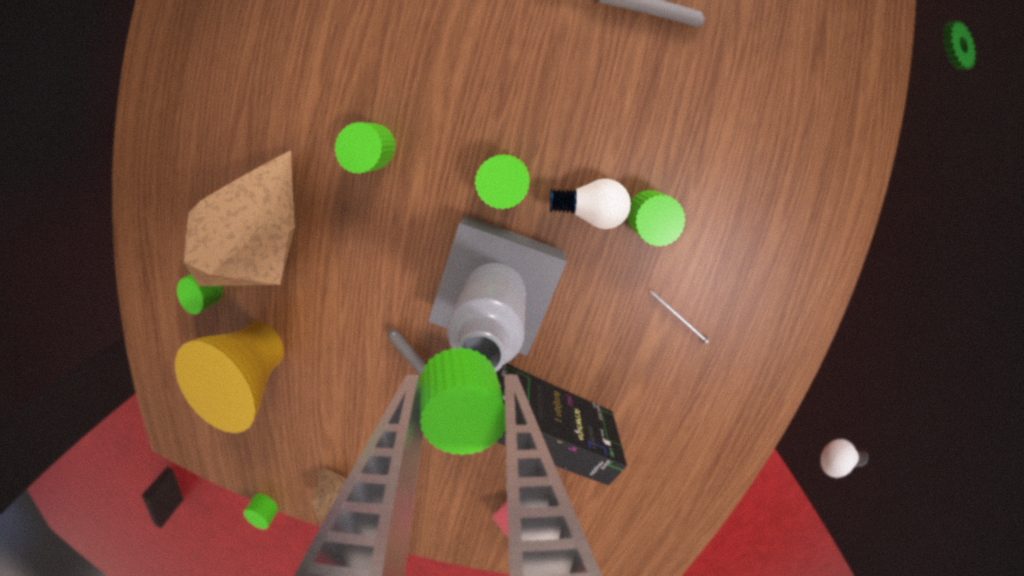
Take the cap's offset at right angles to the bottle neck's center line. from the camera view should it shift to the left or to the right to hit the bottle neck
to the right
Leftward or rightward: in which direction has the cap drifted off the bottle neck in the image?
Leftward
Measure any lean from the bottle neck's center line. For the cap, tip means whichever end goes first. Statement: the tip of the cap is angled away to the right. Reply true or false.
false
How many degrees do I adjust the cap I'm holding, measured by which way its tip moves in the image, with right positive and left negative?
13.0°
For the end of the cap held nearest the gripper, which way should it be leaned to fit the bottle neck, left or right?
left
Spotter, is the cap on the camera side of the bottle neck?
No
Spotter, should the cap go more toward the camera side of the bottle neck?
Yes
